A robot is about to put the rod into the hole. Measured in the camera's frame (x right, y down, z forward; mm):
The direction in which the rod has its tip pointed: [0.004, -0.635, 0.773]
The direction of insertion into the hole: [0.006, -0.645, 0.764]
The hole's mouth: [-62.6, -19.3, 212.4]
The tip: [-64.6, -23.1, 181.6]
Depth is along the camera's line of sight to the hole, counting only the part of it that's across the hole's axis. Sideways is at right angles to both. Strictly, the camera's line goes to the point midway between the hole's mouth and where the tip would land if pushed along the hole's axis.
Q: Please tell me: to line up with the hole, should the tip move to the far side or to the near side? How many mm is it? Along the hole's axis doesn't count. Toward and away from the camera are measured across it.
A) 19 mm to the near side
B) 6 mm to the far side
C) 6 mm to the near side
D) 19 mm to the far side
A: D
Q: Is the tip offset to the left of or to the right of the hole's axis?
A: Left
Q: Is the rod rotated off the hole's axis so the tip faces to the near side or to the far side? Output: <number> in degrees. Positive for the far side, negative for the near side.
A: 1
